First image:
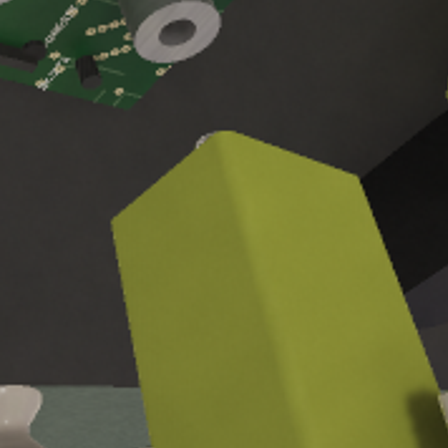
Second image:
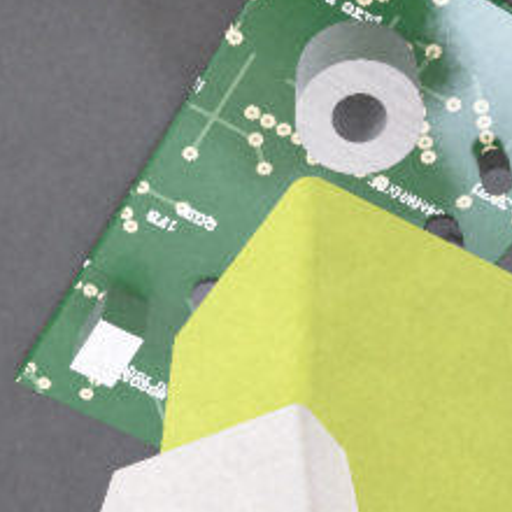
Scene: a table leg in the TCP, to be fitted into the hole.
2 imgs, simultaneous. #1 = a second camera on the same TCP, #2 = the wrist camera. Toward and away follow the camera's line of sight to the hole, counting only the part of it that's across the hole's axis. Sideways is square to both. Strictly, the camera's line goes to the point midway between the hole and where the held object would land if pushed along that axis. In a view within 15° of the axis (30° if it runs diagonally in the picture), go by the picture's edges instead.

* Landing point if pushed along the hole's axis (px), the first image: [166, 27]
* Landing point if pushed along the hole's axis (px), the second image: [343, 135]
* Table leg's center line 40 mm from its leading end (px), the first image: [291, 417]

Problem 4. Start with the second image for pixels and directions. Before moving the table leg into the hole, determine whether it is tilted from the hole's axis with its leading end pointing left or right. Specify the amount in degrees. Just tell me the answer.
Right, 1°

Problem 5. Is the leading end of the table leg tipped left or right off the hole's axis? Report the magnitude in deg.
Right, 1°
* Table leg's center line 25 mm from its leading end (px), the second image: [349, 437]
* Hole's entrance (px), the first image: [177, 32]
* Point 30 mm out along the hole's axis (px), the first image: [241, 180]
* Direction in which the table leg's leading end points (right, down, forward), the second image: [0.07, -0.63, 0.77]

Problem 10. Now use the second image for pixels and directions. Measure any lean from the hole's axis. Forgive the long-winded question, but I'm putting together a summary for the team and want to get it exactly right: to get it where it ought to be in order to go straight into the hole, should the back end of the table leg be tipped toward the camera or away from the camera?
Toward

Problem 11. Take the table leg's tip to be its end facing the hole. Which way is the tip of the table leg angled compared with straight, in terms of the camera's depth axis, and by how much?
Toward the camera, 7°
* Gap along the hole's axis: 24.0 mm
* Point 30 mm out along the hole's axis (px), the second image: [368, 263]
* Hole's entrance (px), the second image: [359, 118]
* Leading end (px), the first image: [215, 142]
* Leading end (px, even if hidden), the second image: [347, 247]

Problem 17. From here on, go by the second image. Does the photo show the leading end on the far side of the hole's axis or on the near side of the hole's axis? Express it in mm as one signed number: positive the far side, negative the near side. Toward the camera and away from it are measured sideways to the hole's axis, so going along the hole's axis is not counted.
2.0

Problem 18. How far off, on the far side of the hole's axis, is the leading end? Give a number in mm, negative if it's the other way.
2.0
